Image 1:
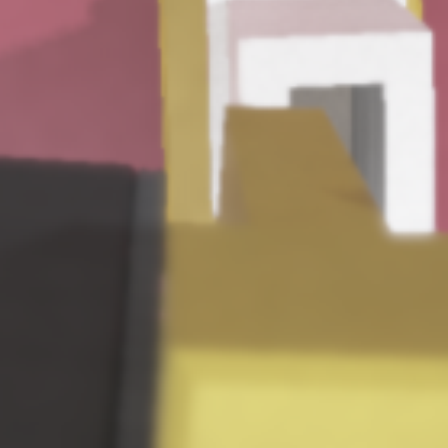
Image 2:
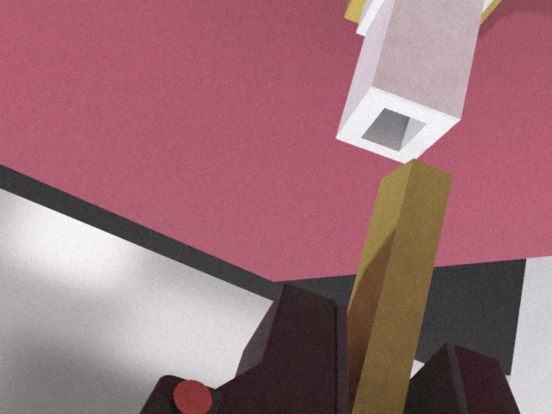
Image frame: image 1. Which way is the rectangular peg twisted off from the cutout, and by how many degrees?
Clockwise, 5°

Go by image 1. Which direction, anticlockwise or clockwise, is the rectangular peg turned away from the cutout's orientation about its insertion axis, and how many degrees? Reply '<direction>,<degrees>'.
clockwise,5

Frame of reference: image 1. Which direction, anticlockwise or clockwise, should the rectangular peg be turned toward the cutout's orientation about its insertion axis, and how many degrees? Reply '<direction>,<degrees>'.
anticlockwise,5

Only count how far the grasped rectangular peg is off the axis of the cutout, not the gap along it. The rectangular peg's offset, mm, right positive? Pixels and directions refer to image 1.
-6.7 mm

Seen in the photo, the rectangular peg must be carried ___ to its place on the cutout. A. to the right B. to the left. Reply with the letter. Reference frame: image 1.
A
